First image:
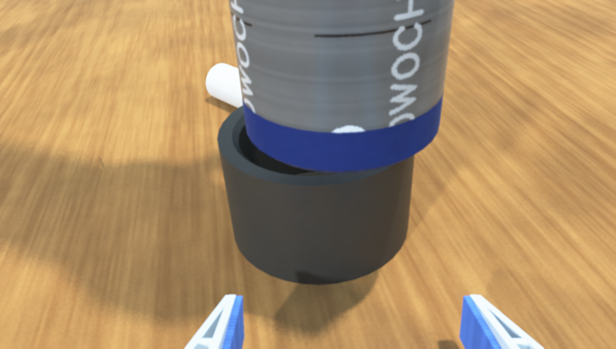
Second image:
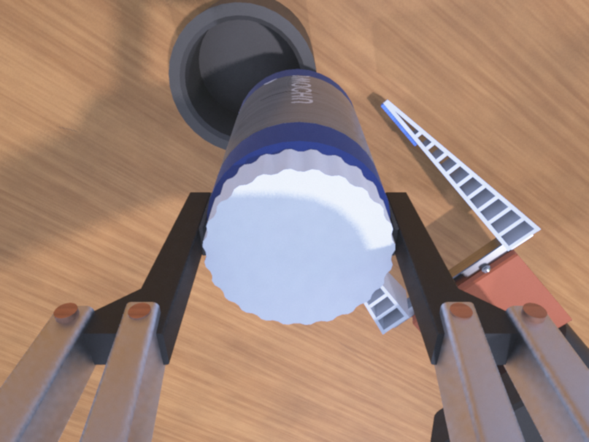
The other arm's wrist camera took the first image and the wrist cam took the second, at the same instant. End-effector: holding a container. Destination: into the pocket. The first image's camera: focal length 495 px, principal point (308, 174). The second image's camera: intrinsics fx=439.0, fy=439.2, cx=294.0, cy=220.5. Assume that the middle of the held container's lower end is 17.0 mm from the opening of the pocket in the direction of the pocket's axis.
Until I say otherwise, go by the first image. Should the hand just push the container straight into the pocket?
Not yet. Move the container 7.9 mm left and 28.1 mm to the far side. Then slide it straight in.
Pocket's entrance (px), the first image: (316, 127)
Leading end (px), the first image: (341, 123)
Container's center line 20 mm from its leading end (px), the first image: (340, 55)
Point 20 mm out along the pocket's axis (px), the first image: (313, 74)
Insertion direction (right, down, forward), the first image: [0.05, 0.82, 0.57]
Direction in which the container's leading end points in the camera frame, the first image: [0.05, 0.82, 0.57]
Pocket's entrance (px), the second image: (243, 84)
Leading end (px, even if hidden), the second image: (297, 129)
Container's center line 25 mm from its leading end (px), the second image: (297, 151)
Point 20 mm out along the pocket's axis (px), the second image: (238, 97)
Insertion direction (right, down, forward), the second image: [0.00, -0.53, 0.85]
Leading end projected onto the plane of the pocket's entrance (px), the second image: (296, 116)
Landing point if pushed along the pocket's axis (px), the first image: (341, 173)
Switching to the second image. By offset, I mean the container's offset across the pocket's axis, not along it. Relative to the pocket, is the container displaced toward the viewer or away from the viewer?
Away from the viewer
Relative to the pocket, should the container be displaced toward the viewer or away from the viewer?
Toward the viewer
